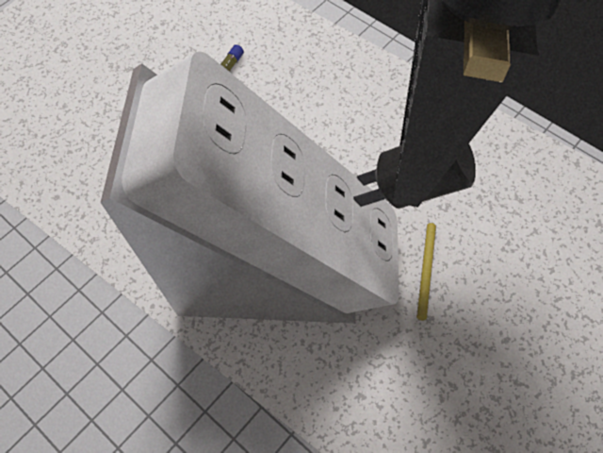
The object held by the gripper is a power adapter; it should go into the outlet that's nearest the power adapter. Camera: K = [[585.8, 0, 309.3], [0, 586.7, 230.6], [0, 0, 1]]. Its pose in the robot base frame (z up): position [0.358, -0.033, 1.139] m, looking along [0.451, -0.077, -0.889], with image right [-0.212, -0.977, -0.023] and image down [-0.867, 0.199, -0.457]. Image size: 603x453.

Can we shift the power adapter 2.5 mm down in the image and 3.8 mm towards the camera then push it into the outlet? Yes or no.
No. Twist the power adapter 11 deg counterclockwise, as seen from its rear end. Then make that move, and slide it straight in.
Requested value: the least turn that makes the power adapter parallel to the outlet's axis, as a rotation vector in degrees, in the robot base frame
[0, 0, 0]
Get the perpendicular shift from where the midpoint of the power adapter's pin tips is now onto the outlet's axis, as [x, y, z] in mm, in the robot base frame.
[-3.8, 2.1, 1.3]
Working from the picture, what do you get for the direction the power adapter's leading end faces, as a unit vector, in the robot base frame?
[0.21, 0.78, -0.59]
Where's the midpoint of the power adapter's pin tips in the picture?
(358, 191)
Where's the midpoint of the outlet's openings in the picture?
(339, 203)
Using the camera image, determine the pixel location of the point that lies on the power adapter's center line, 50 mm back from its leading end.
(460, 157)
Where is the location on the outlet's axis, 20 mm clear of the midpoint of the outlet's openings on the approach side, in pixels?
(376, 191)
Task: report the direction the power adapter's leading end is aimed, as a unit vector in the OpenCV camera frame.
[-0.79, 0.24, 0.56]
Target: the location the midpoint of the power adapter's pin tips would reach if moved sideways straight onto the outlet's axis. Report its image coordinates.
(355, 197)
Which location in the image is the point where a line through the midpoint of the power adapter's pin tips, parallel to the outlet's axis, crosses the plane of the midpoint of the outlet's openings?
(342, 196)
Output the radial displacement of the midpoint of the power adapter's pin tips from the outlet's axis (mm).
4.5 mm
